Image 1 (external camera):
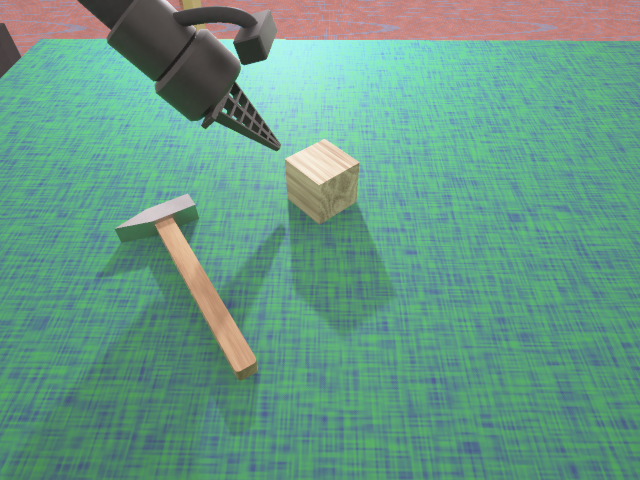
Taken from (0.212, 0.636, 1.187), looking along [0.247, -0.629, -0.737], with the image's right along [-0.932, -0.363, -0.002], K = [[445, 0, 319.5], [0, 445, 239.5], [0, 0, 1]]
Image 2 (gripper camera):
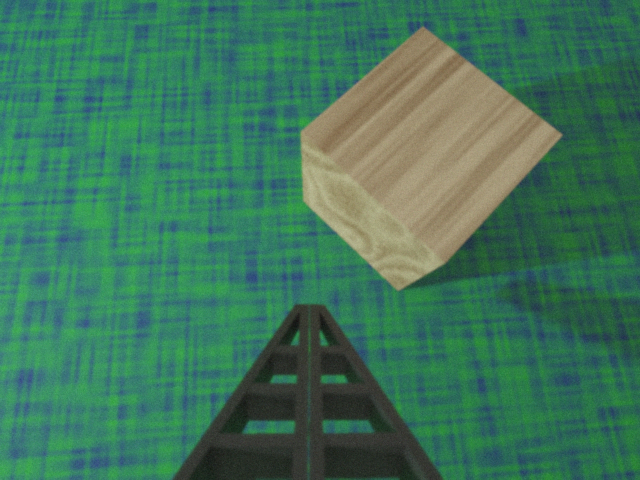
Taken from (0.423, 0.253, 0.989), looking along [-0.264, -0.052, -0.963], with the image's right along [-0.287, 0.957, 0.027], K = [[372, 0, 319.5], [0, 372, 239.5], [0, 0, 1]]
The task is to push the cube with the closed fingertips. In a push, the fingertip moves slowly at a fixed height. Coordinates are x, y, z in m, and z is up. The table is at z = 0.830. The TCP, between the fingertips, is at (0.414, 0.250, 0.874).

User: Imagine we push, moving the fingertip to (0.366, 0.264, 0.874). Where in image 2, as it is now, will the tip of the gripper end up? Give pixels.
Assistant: (393, 185)

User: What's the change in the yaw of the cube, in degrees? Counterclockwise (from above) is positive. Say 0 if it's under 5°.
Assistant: 0
